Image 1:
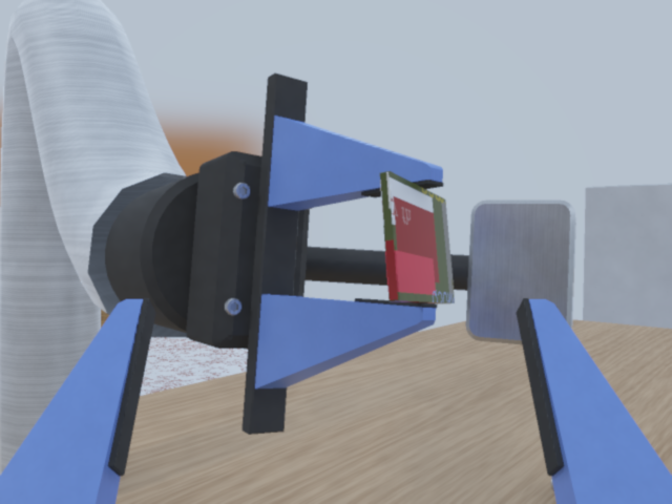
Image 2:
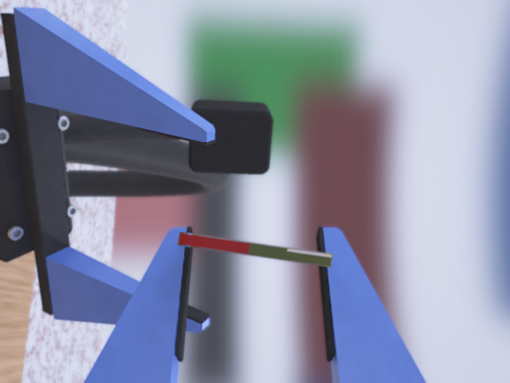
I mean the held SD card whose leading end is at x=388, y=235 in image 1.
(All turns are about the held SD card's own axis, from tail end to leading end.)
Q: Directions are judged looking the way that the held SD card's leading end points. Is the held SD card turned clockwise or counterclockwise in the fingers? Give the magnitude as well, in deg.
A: 8° clockwise
